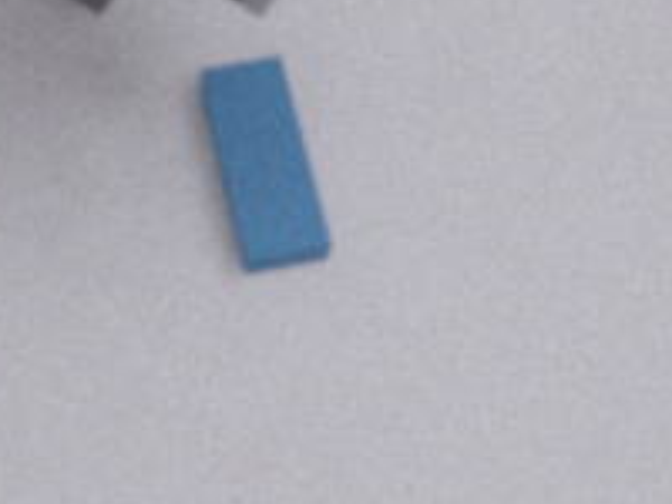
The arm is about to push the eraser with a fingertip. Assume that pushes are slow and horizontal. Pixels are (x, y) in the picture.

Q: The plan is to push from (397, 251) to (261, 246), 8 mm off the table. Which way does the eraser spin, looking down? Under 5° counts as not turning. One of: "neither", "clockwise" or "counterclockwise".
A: clockwise
